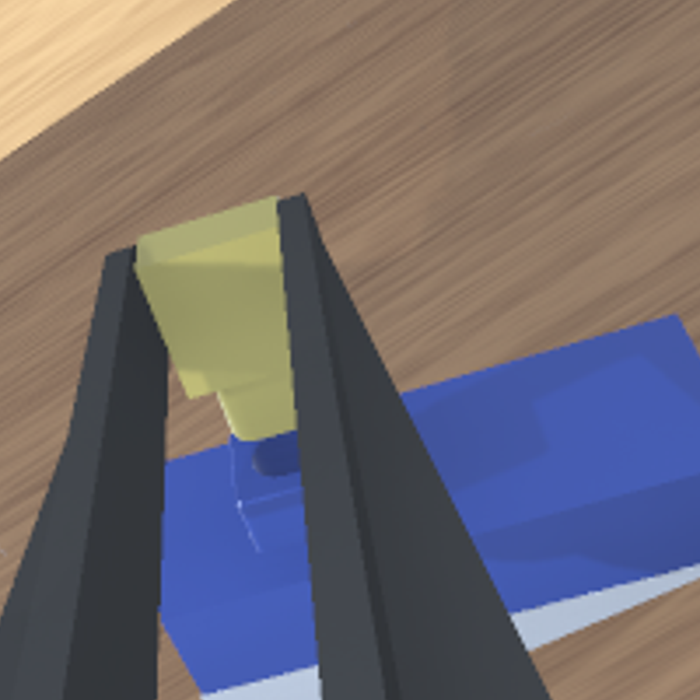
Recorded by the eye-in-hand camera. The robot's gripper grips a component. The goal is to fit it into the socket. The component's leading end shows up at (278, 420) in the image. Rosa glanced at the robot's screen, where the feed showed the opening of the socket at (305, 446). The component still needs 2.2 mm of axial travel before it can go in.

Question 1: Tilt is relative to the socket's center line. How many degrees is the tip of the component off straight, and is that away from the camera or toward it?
7.8°, toward the camera
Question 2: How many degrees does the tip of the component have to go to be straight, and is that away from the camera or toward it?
7.8°, away from the camera
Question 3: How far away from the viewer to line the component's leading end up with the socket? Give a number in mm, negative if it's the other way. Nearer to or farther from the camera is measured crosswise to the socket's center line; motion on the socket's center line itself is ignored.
-5.1
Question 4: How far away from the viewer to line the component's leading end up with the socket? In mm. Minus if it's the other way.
-5.1
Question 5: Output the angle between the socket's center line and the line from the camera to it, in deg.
46.7
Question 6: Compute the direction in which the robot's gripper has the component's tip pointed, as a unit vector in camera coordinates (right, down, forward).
[0.31, 0.84, 0.45]
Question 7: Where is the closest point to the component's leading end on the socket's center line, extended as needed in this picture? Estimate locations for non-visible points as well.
(300, 436)
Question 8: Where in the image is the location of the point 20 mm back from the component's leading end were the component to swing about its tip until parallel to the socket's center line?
(237, 323)
